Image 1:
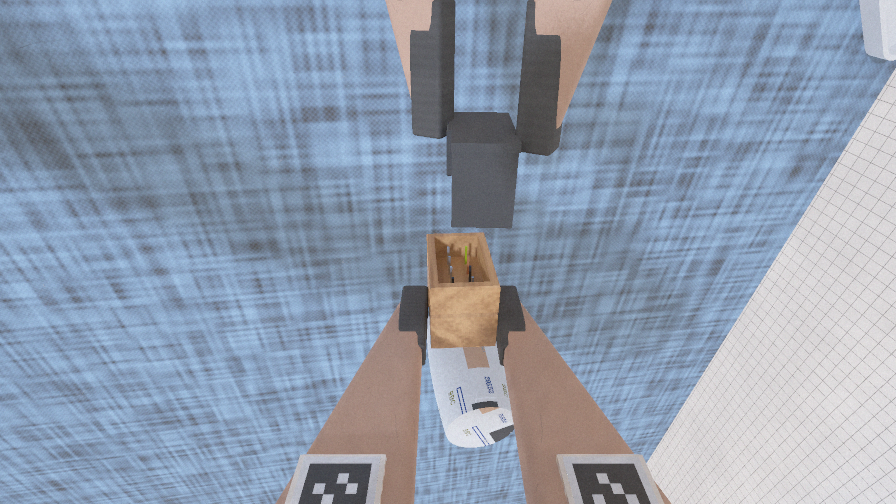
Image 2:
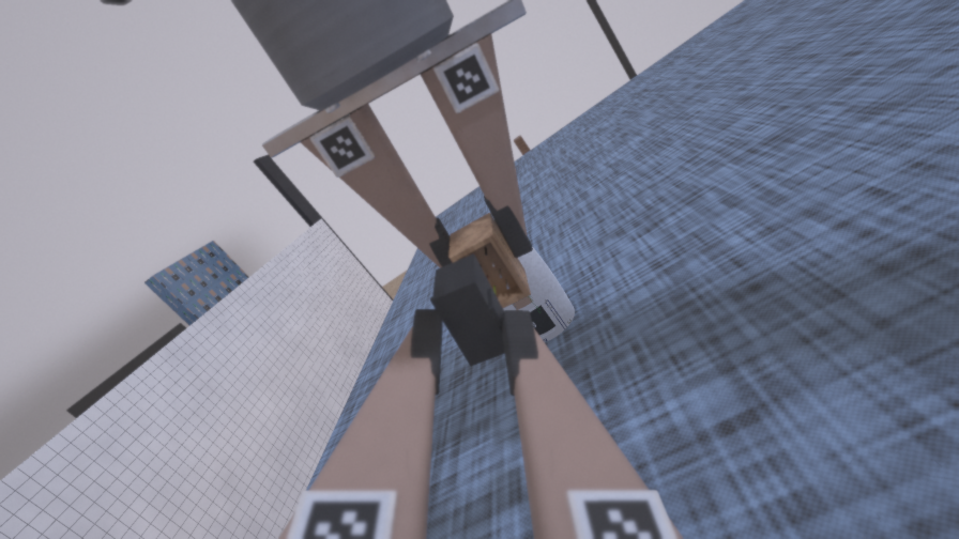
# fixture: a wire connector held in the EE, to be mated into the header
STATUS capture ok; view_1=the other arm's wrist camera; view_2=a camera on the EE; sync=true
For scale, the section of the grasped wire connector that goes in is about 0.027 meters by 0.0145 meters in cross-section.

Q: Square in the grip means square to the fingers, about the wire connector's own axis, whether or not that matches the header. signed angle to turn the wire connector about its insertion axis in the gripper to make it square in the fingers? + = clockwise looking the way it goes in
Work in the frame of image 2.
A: +27°
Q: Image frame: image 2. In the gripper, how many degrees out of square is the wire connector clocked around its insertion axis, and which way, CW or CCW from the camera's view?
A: 27° CCW
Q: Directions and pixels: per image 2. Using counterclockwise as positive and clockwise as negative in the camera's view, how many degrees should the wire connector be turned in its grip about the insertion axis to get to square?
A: -27°
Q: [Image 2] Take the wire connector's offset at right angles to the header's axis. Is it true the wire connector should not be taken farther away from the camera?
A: No
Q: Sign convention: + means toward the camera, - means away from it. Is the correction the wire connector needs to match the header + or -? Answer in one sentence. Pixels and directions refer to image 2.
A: The correction is -.
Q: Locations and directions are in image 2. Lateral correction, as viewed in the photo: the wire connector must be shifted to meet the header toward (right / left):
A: Right
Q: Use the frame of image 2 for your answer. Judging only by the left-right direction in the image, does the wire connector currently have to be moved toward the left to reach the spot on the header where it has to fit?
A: No
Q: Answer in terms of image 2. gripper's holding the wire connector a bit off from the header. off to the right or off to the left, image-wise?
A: to the left
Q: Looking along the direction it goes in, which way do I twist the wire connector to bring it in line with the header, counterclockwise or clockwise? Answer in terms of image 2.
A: Twist it 5° counterclockwise.
